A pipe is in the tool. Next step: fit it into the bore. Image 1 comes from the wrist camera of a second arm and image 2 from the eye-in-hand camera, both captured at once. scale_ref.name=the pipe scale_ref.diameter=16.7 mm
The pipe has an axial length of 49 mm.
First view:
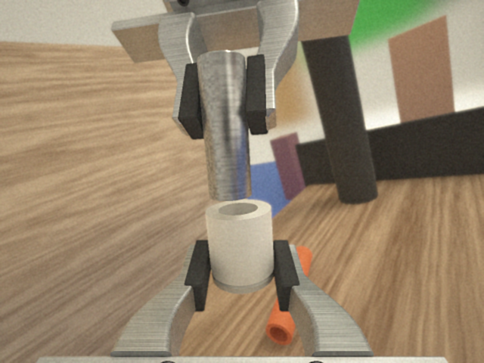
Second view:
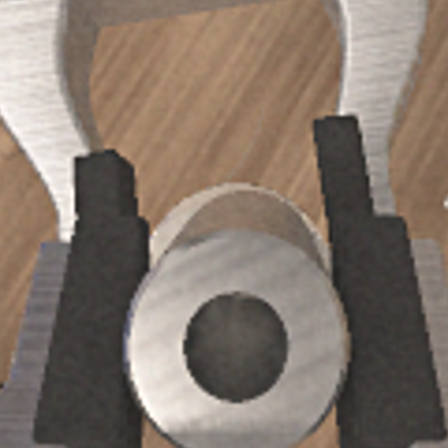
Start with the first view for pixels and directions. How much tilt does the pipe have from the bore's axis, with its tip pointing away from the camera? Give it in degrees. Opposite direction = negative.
1
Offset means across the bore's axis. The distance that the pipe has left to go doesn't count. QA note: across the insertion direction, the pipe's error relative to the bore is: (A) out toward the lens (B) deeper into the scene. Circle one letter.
A
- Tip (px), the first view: (230, 194)
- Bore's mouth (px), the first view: (238, 208)
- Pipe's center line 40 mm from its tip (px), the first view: (223, 85)
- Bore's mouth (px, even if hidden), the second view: (235, 316)
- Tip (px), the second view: (245, 264)
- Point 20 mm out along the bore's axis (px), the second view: (234, 352)
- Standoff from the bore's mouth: 8 mm
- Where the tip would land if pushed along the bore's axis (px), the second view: (245, 255)
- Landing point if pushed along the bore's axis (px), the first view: (232, 214)
